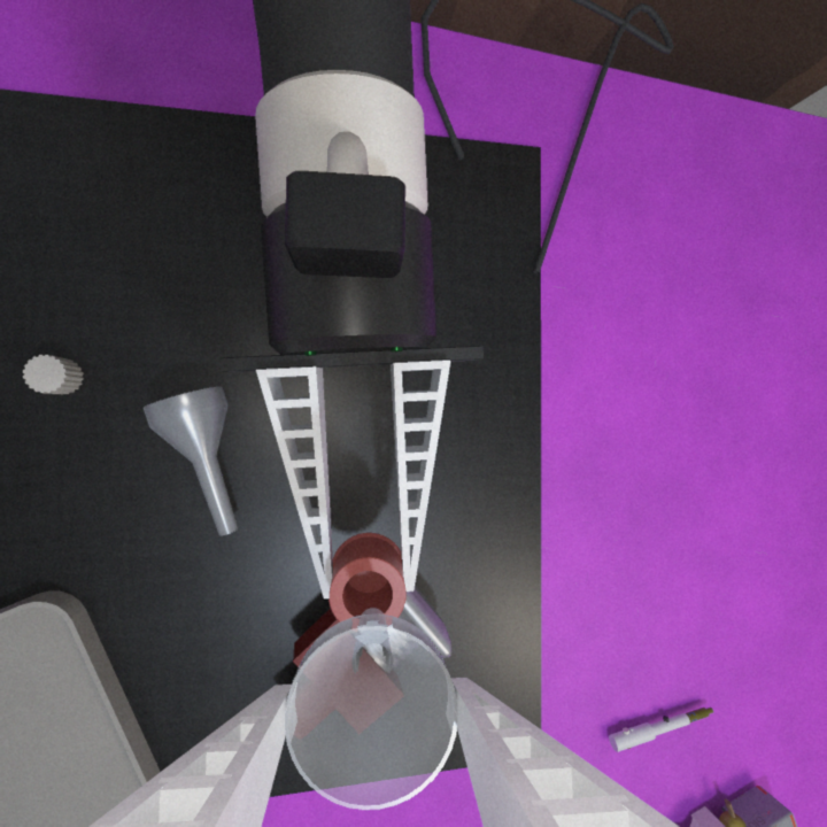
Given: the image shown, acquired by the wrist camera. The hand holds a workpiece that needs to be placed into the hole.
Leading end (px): (372, 621)
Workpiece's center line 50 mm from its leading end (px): (372, 675)
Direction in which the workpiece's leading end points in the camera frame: [-0.08, 0.12, 0.99]
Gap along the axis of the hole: 23.5 mm
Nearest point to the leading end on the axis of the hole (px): (367, 622)
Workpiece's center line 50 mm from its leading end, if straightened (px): (373, 708)
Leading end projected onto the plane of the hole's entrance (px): (372, 595)
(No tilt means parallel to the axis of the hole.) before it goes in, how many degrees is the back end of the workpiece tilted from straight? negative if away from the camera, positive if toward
+9.7°
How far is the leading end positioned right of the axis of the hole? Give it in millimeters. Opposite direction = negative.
1.9
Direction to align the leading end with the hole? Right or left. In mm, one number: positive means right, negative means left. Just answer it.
-1.9
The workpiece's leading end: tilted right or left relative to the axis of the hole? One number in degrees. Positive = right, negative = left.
0.2
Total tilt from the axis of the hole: 9.7°
